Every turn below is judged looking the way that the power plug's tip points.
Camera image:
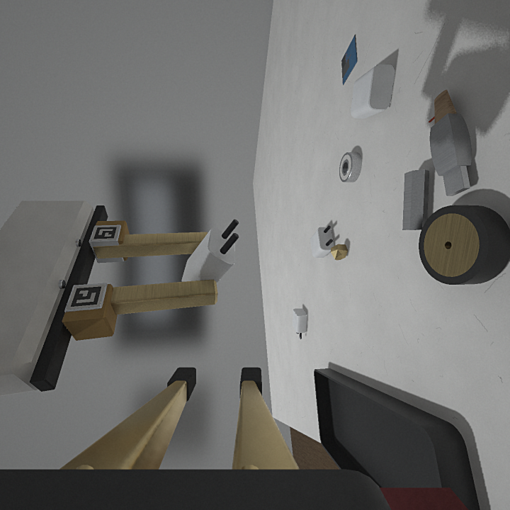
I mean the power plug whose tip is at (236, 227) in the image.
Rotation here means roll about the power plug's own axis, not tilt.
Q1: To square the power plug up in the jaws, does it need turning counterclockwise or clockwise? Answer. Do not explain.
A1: Clockwise
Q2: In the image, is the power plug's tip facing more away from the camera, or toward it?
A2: Toward
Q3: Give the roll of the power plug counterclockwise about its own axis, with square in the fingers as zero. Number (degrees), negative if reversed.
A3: 14.5
